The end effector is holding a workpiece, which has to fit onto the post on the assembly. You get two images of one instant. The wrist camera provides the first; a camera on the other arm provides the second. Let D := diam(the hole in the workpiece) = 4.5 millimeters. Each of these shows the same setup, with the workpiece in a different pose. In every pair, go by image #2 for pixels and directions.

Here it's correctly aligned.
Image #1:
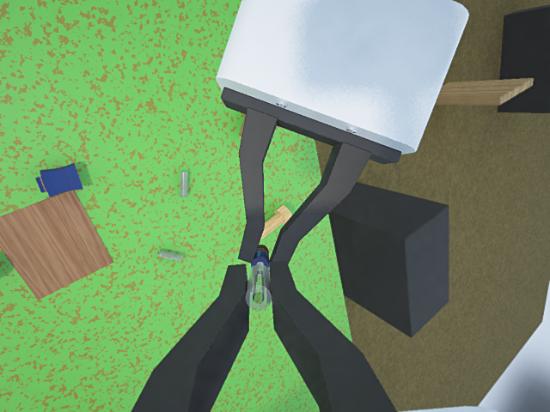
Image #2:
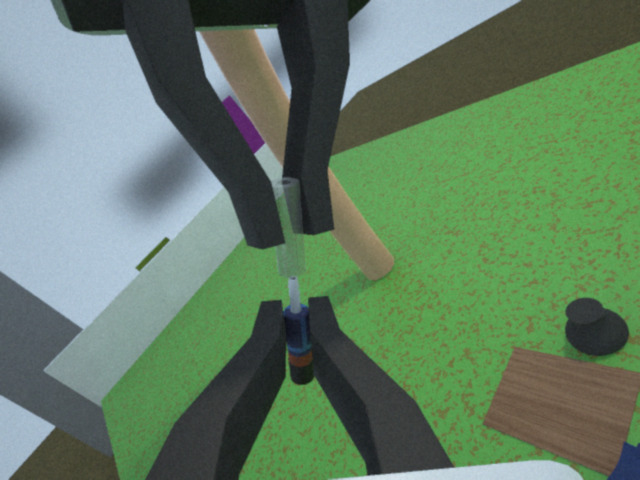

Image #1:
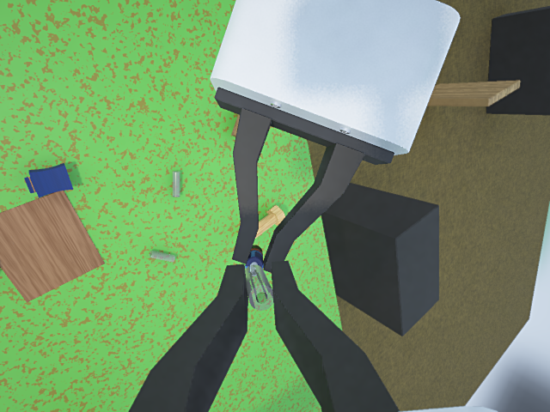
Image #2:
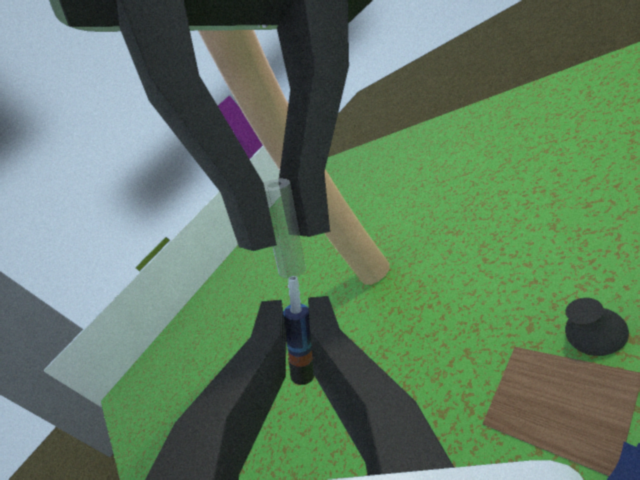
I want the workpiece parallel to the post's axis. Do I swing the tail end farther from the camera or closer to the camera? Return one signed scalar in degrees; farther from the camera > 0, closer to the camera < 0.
2

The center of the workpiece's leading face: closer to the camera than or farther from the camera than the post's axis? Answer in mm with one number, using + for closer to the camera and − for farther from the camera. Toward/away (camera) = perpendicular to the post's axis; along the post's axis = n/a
0.1

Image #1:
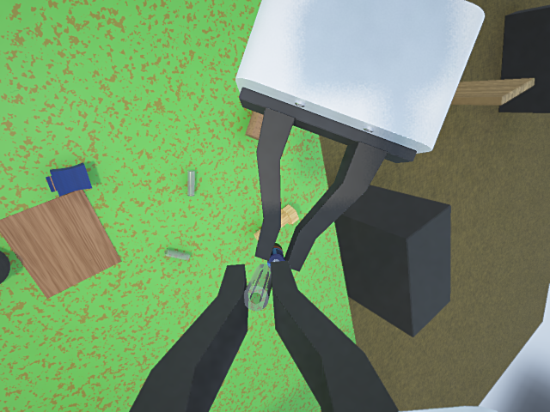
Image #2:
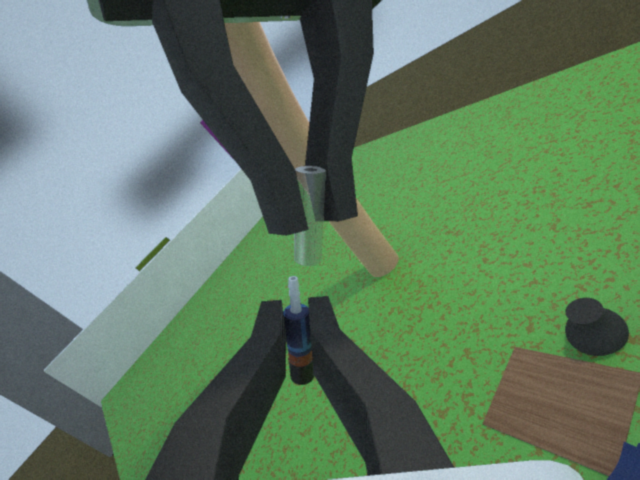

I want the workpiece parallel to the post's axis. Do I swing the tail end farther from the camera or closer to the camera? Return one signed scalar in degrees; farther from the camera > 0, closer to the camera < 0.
-3

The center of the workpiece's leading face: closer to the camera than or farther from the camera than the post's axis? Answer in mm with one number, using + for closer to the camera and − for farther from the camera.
-2.4

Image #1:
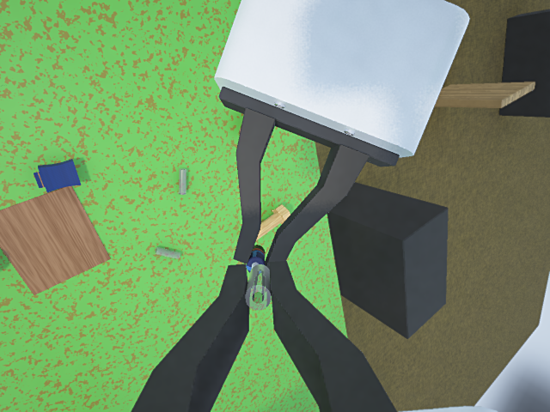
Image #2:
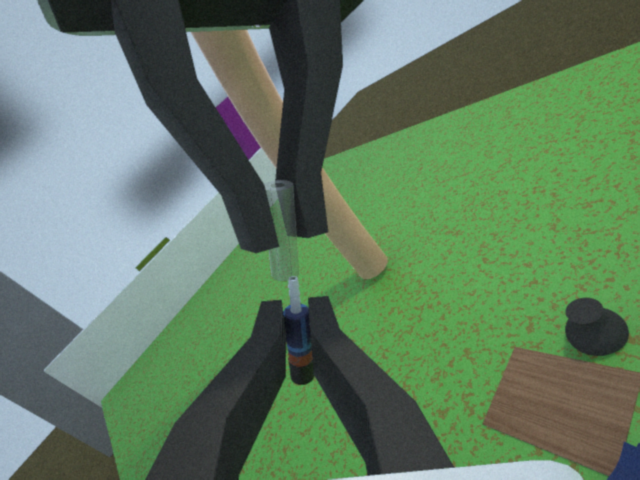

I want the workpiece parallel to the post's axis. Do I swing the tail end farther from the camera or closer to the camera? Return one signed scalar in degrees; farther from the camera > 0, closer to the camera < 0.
0

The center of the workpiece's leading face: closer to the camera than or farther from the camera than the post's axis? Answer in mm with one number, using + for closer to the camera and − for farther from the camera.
1.1
